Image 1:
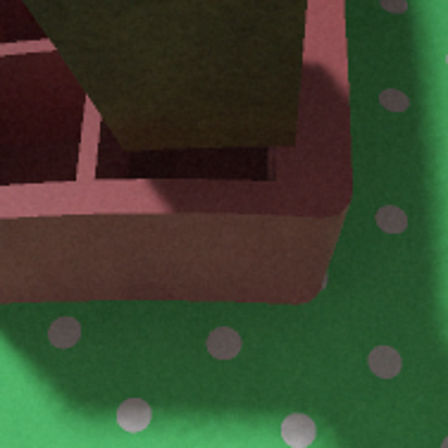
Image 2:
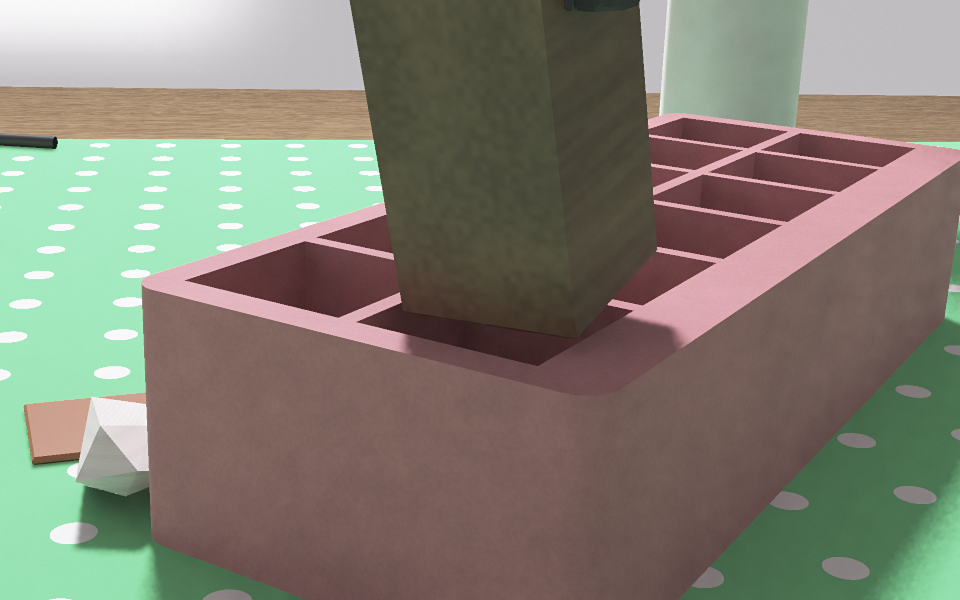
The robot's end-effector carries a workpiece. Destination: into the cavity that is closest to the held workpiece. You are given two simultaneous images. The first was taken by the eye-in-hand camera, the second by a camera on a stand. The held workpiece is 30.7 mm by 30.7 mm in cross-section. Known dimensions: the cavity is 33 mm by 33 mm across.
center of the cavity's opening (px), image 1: [188, 107]
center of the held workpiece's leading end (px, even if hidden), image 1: [208, 75]
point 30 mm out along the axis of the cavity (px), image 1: [178, 6]
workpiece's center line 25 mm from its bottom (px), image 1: [195, 14]
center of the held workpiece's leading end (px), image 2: [533, 283]
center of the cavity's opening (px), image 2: [498, 316]
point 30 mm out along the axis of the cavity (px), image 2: [506, 133]
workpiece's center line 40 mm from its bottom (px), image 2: [504, 45]
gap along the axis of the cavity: 5.2 mm
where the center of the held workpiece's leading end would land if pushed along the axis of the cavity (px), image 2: [531, 314]
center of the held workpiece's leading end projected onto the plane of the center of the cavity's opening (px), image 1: [209, 91]
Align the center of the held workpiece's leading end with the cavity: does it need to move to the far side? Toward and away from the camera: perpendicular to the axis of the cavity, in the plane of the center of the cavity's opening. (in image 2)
no
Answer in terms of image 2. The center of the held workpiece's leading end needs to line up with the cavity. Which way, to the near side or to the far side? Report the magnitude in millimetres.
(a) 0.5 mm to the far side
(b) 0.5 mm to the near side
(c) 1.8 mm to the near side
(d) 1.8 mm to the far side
c
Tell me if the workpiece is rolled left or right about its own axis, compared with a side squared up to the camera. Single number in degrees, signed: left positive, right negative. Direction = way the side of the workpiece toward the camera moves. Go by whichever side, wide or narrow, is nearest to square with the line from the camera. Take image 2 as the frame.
30
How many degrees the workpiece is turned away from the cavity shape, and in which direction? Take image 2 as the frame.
2° counterclockwise
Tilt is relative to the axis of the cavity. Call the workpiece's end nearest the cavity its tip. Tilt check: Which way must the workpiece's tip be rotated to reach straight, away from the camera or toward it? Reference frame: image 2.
The tip must be rotated 10° toward the camera.
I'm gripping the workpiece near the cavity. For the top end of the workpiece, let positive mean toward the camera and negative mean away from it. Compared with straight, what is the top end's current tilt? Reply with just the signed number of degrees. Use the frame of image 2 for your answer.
10
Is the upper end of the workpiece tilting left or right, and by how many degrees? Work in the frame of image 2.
Left, 9 degrees
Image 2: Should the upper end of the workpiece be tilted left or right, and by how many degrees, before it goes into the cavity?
Right, 9 degrees
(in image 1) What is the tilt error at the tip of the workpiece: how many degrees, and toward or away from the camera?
13° away from the camera
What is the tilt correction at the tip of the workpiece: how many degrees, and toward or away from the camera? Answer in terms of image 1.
13° toward the camera
